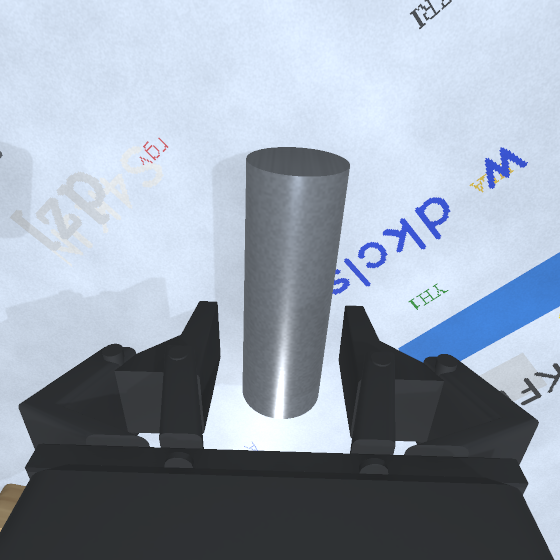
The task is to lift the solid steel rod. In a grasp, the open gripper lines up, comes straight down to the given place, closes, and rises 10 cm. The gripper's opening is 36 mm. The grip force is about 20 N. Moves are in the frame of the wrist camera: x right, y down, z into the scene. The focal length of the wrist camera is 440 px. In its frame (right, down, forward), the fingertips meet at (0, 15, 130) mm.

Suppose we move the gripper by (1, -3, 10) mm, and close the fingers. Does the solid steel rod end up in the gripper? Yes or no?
No

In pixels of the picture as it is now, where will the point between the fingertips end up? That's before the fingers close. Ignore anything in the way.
(283, 318)

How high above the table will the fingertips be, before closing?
29 mm

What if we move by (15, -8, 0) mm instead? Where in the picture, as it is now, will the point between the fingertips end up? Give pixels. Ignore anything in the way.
(330, 305)

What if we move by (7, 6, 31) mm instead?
(300, 338)

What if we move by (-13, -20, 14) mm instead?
(241, 264)

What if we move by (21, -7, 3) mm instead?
(350, 307)
